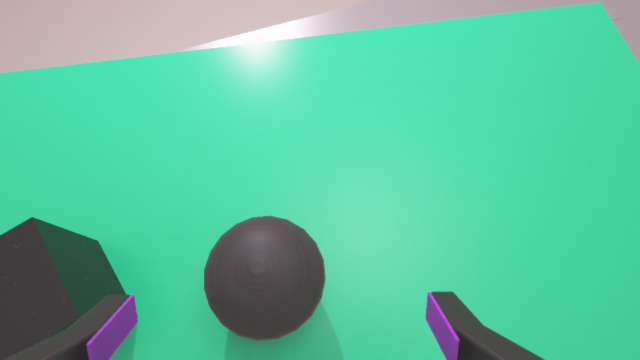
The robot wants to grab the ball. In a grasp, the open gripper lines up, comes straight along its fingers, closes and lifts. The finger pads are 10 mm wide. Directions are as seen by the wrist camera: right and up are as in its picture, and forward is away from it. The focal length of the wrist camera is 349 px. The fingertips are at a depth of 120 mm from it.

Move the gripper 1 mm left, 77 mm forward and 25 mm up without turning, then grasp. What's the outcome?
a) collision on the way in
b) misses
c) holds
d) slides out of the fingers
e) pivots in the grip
d

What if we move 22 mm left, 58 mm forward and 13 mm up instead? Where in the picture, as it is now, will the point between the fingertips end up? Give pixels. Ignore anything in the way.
[251, 240]

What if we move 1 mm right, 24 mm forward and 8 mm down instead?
[290, 305]
